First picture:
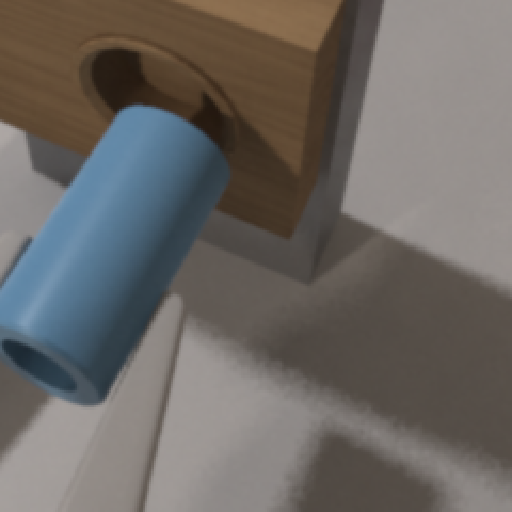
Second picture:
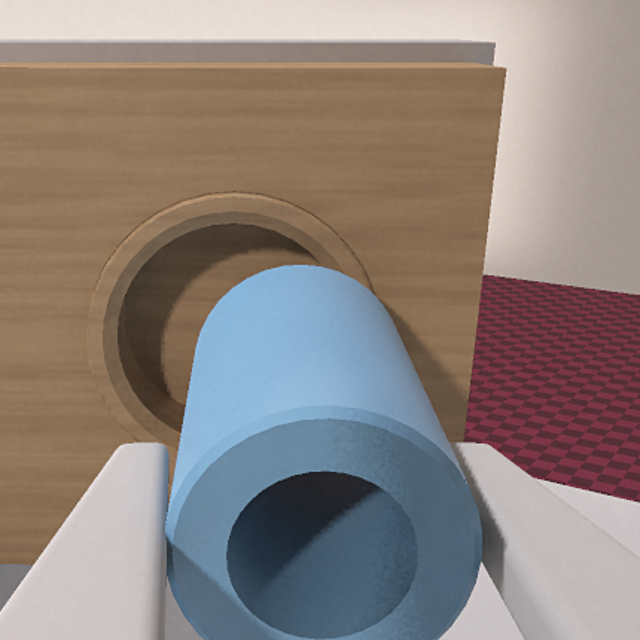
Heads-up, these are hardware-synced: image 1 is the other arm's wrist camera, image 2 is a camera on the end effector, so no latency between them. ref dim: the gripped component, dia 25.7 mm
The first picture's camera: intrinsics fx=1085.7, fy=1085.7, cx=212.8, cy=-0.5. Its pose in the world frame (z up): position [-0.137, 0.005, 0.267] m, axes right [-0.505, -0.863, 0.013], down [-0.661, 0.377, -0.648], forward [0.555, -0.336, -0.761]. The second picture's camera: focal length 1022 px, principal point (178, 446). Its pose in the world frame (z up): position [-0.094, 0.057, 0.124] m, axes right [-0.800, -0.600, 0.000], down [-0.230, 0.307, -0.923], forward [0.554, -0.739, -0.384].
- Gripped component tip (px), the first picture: (172, 150)
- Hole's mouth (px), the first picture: (152, 106)
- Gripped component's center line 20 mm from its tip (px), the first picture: (122, 231)
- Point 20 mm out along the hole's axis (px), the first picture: (105, 184)
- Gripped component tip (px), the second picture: (297, 366)
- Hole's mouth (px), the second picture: (231, 342)
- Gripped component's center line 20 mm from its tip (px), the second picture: (304, 426)
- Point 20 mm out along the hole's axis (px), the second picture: (234, 393)
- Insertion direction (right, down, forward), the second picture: [0.03, -0.38, 0.92]
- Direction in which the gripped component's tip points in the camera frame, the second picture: [0.07, -0.39, 0.92]
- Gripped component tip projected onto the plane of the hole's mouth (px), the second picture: (292, 349)
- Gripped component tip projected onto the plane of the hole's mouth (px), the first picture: (187, 122)
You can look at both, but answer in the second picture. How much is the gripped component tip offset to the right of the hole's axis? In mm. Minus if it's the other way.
7.7
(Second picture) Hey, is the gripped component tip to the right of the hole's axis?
Yes
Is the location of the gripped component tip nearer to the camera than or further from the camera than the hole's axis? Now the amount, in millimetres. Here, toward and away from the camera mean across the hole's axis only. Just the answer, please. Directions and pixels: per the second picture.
Further, 2.3 mm
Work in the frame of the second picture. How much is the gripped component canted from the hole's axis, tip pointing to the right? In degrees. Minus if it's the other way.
2
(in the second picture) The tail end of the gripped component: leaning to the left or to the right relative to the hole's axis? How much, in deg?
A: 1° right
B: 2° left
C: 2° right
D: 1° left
B
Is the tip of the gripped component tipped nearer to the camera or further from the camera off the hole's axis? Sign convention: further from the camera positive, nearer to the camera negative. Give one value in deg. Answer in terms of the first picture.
-1
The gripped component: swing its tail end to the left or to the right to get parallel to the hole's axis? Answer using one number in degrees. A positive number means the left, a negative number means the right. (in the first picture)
-2
